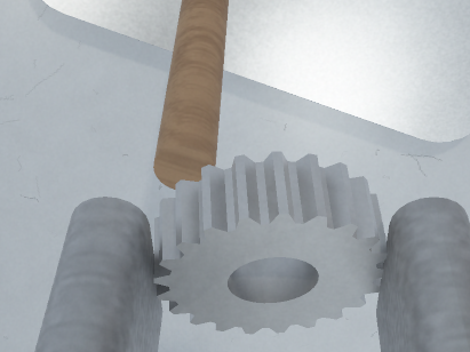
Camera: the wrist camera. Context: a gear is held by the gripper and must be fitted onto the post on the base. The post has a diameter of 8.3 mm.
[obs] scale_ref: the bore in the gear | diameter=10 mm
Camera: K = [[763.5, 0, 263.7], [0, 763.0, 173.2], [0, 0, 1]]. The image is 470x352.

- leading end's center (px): [267, 222]
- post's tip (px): [184, 168]
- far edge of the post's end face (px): [184, 191]
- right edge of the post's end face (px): [215, 171]
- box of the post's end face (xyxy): [153, 145, 215, 191]
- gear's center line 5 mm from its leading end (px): [271, 259]
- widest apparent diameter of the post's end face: 62 px
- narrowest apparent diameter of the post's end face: 46 px
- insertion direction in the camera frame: [0.01, -0.67, 0.74]
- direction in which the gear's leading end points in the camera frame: [-0.08, -0.79, 0.61]
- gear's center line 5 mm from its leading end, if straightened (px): [267, 254]
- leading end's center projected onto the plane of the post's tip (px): [267, 142]
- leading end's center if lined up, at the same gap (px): [174, 249]
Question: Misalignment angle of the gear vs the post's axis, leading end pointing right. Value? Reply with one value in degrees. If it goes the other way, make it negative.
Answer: -6
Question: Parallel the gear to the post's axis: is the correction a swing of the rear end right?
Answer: no
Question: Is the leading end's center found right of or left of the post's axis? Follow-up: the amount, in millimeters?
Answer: 10.7 mm right
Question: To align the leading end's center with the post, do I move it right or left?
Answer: left
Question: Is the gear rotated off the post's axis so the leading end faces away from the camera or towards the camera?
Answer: towards
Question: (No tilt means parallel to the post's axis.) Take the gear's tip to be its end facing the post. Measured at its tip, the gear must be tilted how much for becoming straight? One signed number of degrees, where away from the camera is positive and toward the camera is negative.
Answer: +10°
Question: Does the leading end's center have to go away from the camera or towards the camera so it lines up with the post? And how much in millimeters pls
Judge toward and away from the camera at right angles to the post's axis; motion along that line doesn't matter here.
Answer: 5.6 mm away
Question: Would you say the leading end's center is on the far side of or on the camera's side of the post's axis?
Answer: camera's side
